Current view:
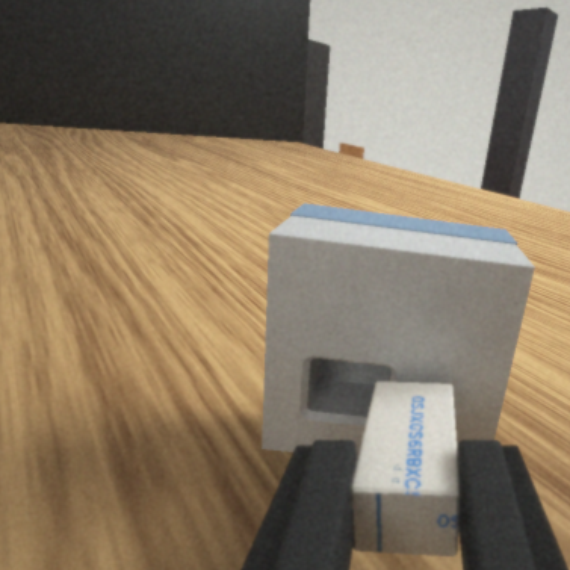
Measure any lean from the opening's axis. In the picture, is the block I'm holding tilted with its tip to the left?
No
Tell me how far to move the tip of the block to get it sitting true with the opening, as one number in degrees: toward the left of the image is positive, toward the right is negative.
3°
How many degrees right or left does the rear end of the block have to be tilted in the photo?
3° right.
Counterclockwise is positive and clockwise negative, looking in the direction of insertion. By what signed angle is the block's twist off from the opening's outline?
+8°
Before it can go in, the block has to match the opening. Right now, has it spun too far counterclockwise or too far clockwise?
counterclockwise
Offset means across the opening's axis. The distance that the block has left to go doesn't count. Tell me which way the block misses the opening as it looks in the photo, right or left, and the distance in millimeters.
Right, 14 millimeters
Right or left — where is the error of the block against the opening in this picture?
Right
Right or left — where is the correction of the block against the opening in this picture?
Left
